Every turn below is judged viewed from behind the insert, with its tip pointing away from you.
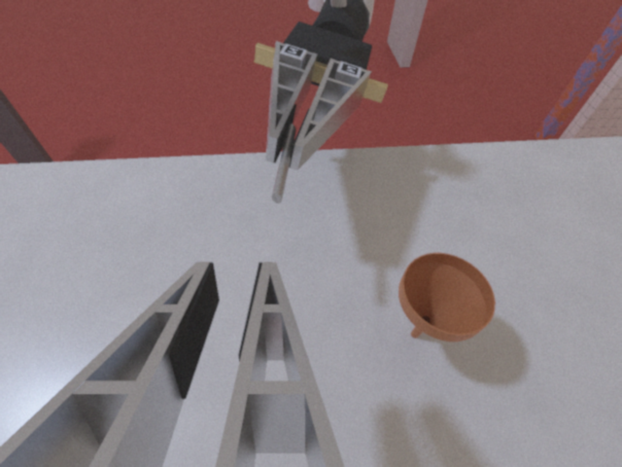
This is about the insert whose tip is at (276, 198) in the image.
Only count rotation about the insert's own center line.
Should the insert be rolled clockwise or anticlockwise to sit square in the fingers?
Anticlockwise

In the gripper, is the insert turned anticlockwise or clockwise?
Clockwise
